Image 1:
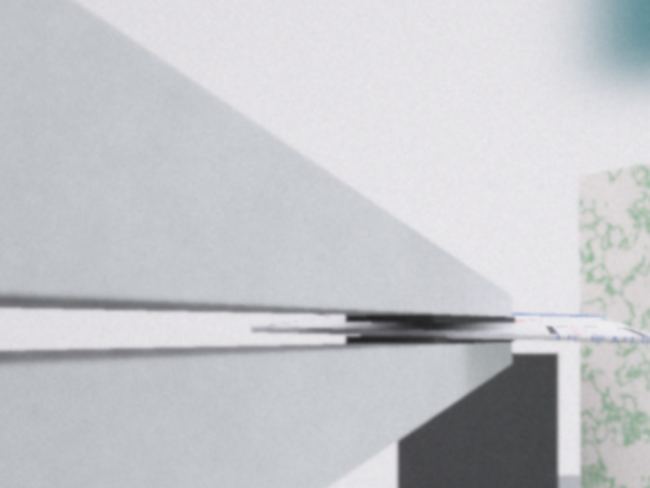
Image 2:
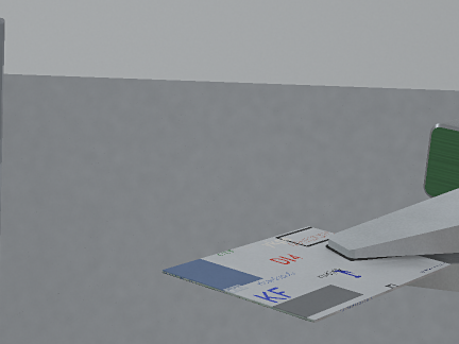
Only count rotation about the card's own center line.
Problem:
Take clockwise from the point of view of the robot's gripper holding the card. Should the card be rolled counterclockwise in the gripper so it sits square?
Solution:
Yes
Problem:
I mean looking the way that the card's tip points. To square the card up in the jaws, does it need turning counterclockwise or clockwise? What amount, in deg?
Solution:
Counterclockwise, 2°
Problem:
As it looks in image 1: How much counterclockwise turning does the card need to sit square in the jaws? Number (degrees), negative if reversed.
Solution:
2
